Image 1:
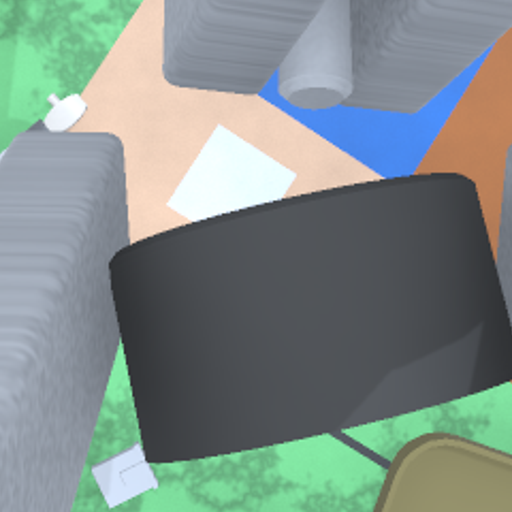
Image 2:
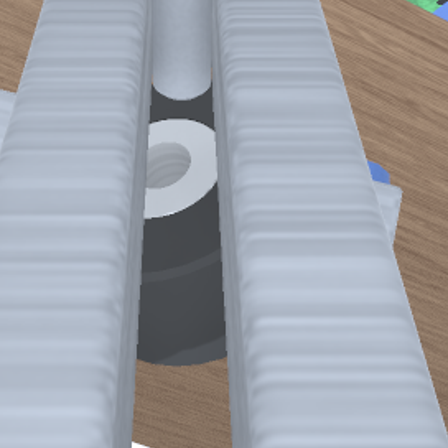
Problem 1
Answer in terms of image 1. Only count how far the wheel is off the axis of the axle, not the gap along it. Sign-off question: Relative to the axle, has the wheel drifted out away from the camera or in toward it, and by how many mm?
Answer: In toward the camera, 0.7 mm
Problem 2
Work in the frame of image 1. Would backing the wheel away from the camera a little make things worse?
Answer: No
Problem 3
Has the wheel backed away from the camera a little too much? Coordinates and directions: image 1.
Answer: No
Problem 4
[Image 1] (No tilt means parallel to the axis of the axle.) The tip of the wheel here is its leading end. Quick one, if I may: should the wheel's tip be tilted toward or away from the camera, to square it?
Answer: Away
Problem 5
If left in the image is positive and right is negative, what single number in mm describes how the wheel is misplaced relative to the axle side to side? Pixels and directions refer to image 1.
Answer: +2.8 mm
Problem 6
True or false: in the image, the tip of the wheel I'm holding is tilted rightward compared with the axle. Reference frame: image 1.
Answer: False
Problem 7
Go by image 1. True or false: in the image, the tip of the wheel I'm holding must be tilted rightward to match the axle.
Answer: True
